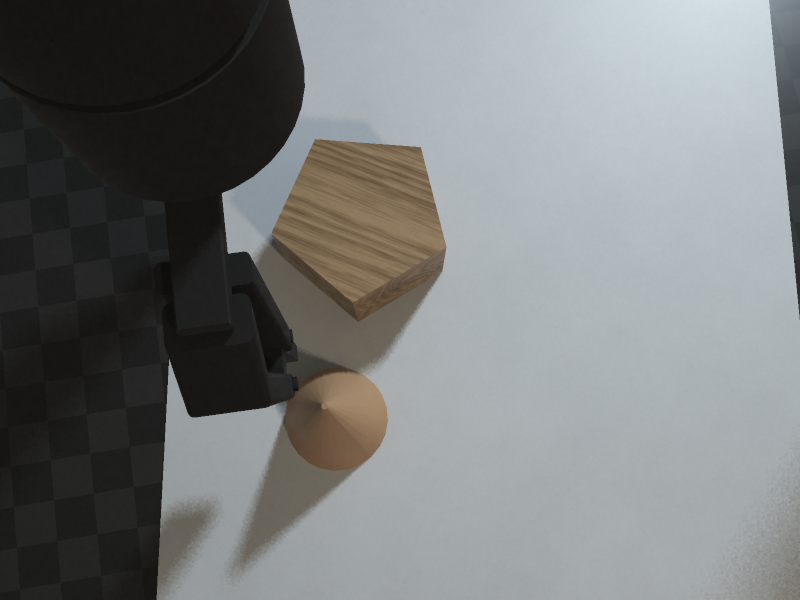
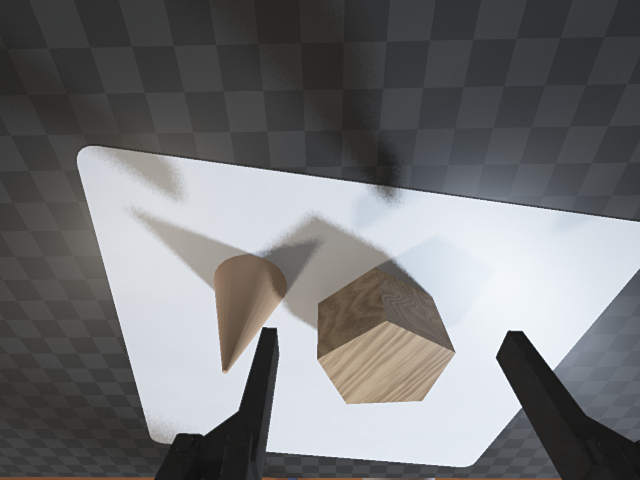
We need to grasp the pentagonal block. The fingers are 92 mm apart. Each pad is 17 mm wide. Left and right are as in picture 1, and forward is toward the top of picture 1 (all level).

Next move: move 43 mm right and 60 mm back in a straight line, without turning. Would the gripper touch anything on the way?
Yes.
